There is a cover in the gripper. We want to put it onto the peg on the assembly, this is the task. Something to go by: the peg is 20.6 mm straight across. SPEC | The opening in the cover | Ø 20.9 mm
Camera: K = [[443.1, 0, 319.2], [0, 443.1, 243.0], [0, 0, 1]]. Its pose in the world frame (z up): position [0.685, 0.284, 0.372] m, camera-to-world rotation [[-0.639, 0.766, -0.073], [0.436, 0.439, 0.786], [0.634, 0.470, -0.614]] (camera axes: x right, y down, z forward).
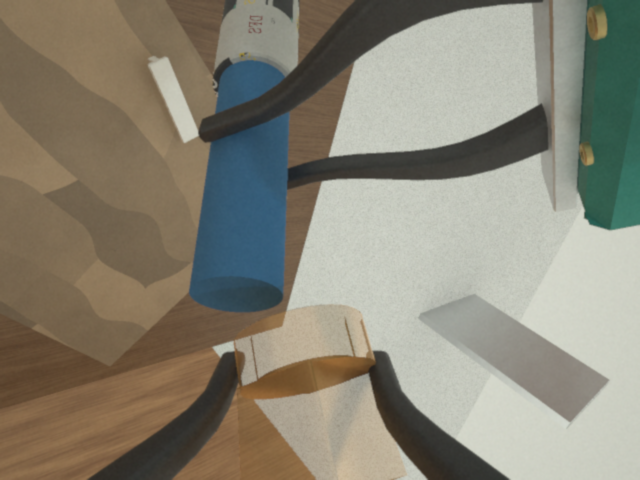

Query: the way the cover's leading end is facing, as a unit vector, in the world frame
[-0.55, -0.11, -0.83]
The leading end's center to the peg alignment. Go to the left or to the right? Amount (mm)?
13.9 mm left
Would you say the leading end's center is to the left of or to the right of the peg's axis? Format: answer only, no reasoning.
right
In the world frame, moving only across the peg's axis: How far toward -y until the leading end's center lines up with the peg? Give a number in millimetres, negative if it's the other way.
7.3
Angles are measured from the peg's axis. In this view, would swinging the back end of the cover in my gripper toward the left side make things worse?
No
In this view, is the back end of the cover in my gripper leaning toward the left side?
No
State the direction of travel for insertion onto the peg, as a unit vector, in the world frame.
[-0.70, 0.00, -0.72]
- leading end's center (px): [298, 330]
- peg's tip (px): [236, 296]
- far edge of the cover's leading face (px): [294, 349]
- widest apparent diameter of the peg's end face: 94 px
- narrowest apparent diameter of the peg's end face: 36 px
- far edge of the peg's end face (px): [238, 312]
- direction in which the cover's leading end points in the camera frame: [-0.22, -0.86, 0.47]
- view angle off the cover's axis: 72°
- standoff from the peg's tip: 7.6 mm
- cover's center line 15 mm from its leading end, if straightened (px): [297, 403]
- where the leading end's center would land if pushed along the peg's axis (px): [299, 297]
